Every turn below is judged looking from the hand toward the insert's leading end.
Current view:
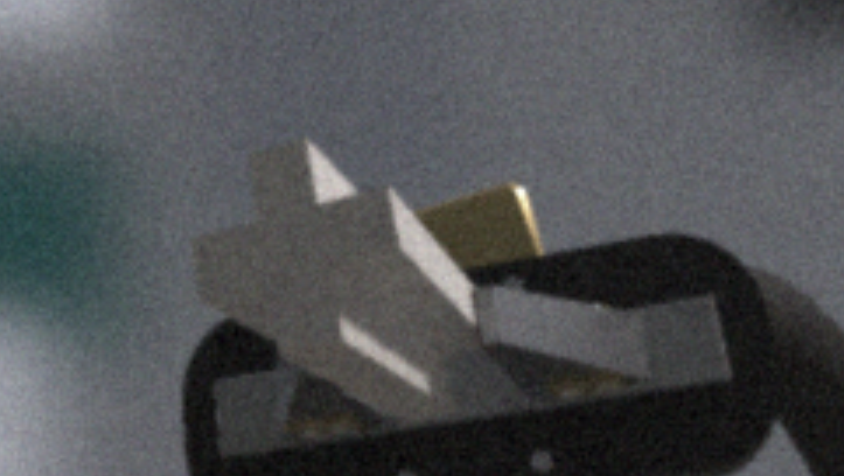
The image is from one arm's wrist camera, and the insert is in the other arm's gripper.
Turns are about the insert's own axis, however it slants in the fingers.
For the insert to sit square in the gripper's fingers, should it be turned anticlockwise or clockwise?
Anticlockwise
